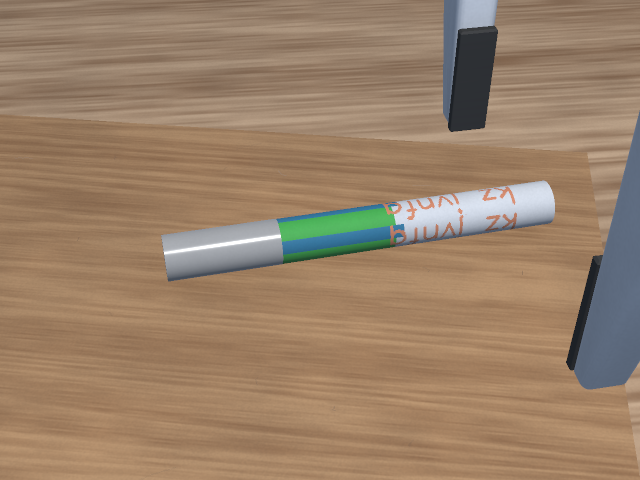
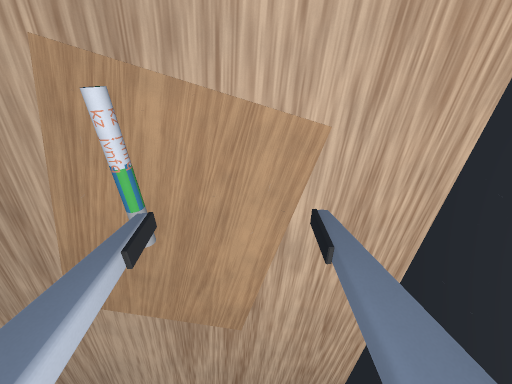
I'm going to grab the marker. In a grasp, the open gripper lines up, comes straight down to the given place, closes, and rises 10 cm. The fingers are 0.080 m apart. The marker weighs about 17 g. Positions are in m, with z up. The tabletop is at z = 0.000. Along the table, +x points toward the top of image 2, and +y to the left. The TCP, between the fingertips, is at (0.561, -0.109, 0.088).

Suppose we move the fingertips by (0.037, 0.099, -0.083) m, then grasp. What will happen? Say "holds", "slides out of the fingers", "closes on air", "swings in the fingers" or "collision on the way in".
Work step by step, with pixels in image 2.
Open fingertips: (51, 115) and (159, 113)
Their height above the table: 0.005 m
Way in: clear.
The fingers overlap it by 0.011 m from their tips.
Width at the pads: 0.015 m
Once gripped, the pads press on it head-on.
Weight: about 17 g
Center of mass: (125, 178), 0.051 m horizontally from the middle of where it's gripped
The pads can hold that.
Answer: holds
